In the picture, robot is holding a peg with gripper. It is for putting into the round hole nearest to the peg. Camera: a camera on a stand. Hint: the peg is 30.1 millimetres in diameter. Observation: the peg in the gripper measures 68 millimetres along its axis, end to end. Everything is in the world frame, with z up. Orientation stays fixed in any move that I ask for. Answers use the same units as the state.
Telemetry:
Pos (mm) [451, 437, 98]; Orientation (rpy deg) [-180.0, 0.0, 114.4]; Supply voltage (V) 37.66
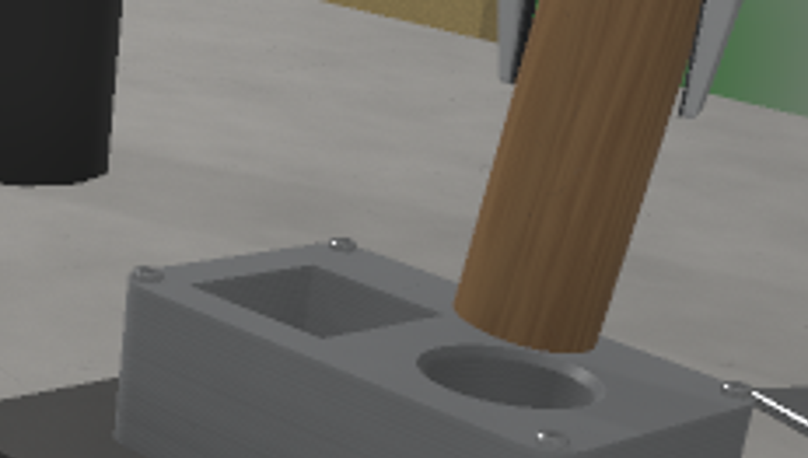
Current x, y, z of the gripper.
[451, 437, 98]
